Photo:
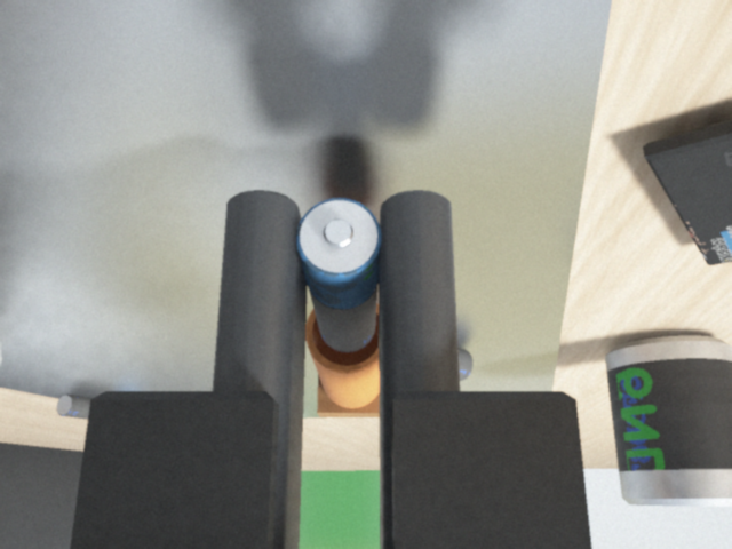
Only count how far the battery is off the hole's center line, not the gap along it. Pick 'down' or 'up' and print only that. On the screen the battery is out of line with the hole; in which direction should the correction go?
down
